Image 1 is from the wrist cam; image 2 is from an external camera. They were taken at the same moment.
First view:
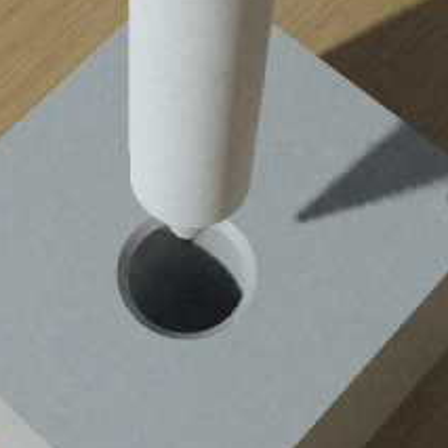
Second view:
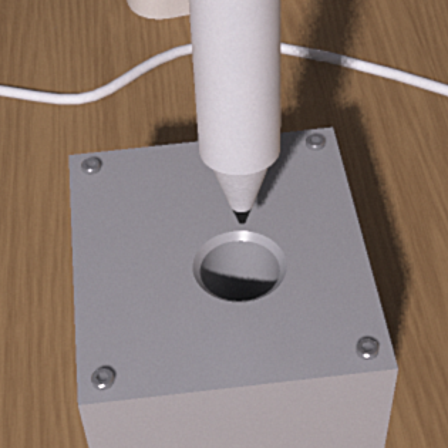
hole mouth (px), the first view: (186, 272)
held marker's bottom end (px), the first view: (186, 238)
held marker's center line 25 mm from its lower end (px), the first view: (191, 155)
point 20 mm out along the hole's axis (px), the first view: (184, 219)
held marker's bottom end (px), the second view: (242, 221)
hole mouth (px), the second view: (239, 265)
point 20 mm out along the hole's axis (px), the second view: (237, 204)
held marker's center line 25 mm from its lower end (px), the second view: (239, 129)
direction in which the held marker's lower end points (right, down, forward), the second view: [0.05, 0.66, 0.75]
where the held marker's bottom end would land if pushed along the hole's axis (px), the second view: (243, 266)
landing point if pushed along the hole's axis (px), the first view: (188, 277)

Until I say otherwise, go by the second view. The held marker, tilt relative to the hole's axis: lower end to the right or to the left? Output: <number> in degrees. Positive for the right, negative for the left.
0

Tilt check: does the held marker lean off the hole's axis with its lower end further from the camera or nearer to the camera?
nearer
